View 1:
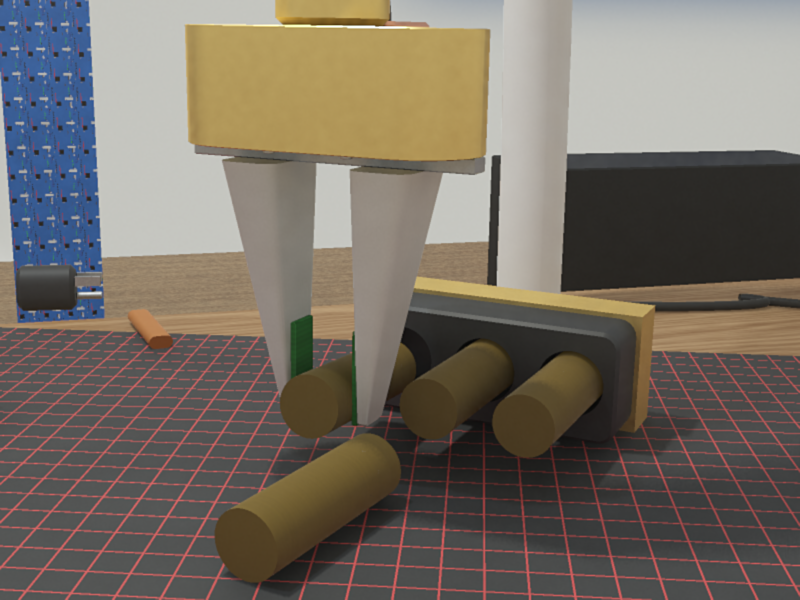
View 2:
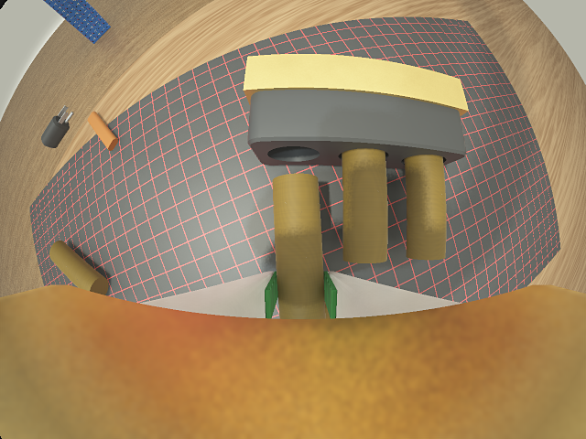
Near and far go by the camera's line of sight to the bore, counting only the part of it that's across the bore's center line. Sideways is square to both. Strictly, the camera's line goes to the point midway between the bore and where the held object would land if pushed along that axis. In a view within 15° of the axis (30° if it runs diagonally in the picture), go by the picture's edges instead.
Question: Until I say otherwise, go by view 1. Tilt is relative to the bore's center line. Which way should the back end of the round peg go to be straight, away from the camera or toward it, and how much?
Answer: Away from the camera, 5 degrees.

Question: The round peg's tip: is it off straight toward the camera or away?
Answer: Away, by 5°.

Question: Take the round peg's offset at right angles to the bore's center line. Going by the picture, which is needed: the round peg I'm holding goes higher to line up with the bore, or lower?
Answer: higher

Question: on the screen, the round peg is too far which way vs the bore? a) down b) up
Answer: a

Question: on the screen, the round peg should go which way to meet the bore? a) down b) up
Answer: b

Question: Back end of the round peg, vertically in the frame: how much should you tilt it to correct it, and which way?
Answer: 2°, down

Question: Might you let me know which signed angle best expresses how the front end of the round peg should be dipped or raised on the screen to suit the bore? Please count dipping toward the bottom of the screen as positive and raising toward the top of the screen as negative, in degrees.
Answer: -2°
